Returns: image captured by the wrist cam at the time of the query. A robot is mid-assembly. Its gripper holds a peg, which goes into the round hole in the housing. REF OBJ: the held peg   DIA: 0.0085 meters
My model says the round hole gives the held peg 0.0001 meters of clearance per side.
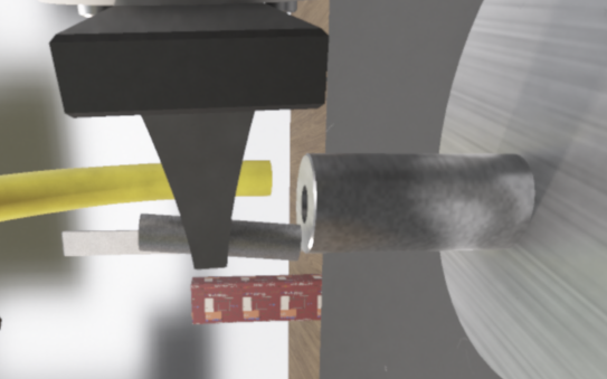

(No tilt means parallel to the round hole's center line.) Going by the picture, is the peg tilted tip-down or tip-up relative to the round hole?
tip-down
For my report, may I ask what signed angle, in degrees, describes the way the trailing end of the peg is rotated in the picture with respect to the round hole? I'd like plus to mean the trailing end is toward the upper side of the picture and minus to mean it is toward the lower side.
+5°
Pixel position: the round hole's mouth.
(304, 204)
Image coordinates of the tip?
(298, 242)
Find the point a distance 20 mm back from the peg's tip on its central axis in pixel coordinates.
(211, 236)
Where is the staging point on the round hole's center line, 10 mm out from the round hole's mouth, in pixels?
(261, 204)
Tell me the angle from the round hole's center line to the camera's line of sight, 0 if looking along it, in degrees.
79
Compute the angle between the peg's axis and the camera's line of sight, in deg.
80
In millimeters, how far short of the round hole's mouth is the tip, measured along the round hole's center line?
1.5 mm
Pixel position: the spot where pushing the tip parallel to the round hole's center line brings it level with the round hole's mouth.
(304, 242)
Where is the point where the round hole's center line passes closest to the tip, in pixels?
(297, 204)
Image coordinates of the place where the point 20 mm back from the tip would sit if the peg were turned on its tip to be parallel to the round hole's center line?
(211, 244)
